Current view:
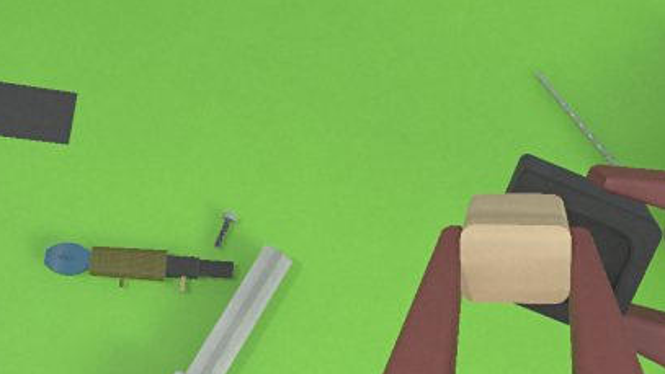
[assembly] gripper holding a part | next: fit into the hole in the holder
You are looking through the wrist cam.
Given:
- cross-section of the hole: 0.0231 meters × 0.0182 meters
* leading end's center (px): (515, 227)
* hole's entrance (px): (568, 259)
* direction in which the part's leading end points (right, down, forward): [0.02, -0.24, 0.97]
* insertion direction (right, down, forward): [0.02, -0.25, 0.97]
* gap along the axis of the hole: 3.1 mm
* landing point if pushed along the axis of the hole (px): (516, 223)
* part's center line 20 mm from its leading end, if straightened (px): (515, 257)
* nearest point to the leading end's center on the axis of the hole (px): (569, 263)
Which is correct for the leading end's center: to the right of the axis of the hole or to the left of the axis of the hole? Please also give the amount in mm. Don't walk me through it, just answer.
left, 10.0 mm
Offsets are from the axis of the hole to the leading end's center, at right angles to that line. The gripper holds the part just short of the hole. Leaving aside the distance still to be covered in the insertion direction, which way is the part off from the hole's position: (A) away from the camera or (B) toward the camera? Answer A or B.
B
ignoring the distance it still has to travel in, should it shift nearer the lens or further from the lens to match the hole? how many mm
further from the lens, 8.4 mm
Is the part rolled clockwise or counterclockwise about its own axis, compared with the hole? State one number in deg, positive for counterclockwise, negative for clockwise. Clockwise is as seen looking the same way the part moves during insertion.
22
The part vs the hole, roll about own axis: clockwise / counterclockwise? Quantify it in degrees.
counterclockwise, 22°
